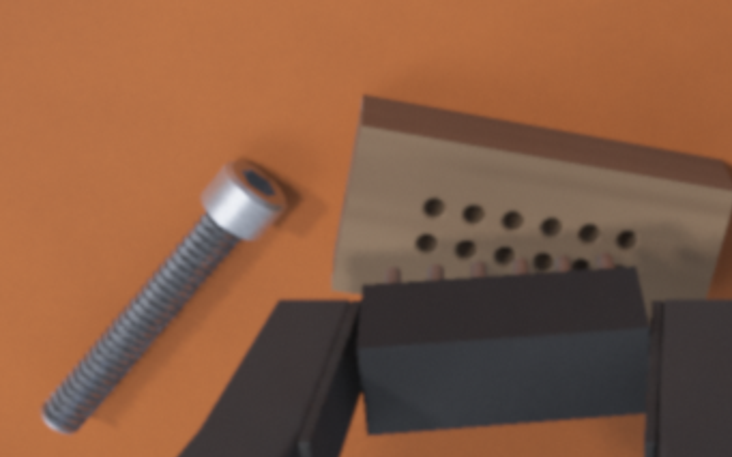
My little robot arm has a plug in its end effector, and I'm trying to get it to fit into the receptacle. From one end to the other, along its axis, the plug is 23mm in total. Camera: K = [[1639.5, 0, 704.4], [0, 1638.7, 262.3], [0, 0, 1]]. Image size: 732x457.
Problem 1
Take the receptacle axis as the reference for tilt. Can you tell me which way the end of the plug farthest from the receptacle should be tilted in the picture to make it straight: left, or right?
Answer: Right

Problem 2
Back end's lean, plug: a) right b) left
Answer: b

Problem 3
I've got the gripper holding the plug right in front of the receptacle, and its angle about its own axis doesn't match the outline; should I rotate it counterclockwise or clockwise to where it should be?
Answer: Rotate it 15° clockwise.

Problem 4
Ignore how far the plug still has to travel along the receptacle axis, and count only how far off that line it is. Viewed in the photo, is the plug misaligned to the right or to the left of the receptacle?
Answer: Left

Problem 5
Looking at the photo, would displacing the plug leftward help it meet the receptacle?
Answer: No

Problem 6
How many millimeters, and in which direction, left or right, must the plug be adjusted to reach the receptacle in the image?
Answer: 4 mm, right

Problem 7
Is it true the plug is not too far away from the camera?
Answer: Yes

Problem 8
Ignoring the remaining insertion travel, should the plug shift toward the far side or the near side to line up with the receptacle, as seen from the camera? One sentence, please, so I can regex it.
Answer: It should shift toward the far side.
